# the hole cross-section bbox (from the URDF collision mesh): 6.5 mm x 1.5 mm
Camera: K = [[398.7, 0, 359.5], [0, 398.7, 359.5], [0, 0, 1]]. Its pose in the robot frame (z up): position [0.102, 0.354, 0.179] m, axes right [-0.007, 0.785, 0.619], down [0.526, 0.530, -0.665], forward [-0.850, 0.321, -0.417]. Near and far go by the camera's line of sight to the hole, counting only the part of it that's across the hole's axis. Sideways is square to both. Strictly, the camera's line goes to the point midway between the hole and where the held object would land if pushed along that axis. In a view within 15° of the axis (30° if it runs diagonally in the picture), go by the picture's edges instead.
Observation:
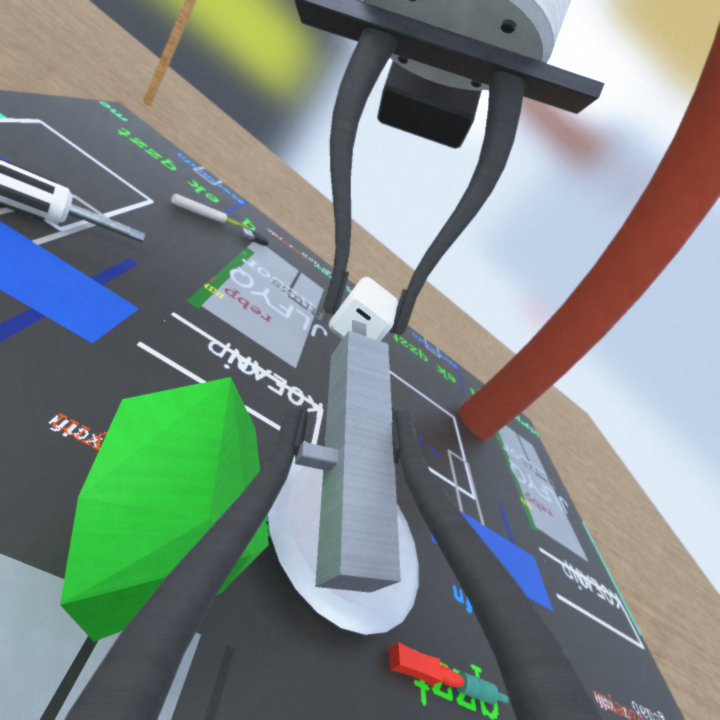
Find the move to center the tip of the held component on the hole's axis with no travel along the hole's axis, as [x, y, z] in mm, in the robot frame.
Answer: [0.0, 0.0, 0.1]
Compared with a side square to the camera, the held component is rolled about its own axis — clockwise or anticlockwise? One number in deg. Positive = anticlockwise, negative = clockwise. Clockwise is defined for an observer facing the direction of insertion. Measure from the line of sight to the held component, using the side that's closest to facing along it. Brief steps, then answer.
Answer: Across its tip, its midline runs from [352, 320] to [366, 325]
Square to the camera, that would run from [351, 322] to [367, 322]
So it's rolled about 26° clockwise
Final answer: -26
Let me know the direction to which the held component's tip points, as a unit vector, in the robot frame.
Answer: [-0.95, -0.20, 0.25]
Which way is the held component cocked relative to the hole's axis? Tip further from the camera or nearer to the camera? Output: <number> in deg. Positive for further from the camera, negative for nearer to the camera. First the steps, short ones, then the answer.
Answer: Tip at [359, 322]
50 mm back along its center line: [358, 443]
If it were straight, that would be at [331, 377]
The difference has a component of 58.2 px further from the camera
At about 3.14 px/mm, that's 58.2 / 3.14 = 18.5 mm
Its back end leans asin(18.5 / 50) = 22° that way, so its tip points nearer to the camera
Final answer: -22
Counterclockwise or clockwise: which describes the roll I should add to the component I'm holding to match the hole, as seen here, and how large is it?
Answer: Clockwise, 8°.
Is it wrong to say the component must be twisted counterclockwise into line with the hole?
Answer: Yes
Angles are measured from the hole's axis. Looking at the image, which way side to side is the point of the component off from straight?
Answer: Left
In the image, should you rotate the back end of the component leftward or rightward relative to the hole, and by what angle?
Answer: Leftward, 18°
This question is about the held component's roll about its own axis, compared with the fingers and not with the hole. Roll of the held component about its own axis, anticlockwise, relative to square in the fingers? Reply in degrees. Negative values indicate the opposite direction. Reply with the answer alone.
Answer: -24
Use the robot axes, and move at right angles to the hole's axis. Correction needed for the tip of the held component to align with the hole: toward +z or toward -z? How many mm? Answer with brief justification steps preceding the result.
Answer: Move to the right ≈ 0.0 mm, along [0.19, 0.95, 0.23]
Move further from the camera ≈ -0.1 mm, along [0.09, 0.22, -0.97]
z: 0.0 × 0.23 + -0.1 × -0.97 = 0.1 mm
Final answer: 0.1 mm +z
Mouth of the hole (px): [363, 314]
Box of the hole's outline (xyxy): [356, 308, 371, 320]
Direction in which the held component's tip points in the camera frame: [0.01, -0.77, 0.64]
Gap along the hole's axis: 11.5 mm
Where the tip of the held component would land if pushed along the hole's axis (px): [363, 314]
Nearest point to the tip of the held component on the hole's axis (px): [359, 322]
